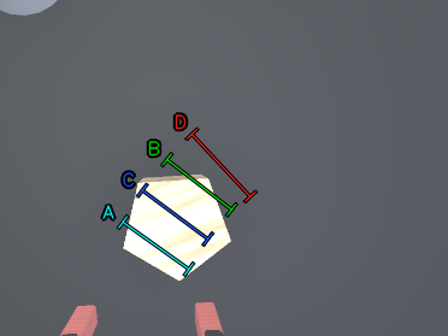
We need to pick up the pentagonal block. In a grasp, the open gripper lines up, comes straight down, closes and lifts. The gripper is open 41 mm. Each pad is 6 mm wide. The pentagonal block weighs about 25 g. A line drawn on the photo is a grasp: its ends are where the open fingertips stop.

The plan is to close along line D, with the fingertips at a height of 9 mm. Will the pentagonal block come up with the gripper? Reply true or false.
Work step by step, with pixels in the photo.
Open fingertips: [191, 134] and [250, 196]
Way in: clear.
Between the pads: nothing. They close 7 mm to the side of it.
Answer: false
